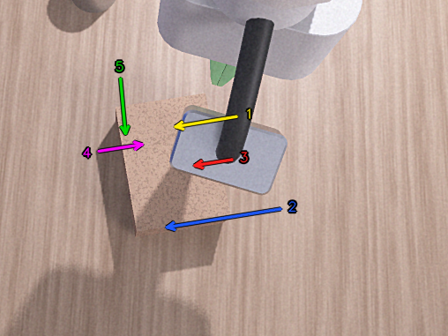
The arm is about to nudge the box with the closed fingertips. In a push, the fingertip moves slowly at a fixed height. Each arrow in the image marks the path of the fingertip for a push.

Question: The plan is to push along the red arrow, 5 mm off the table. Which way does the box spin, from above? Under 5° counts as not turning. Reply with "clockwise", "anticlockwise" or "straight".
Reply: straight
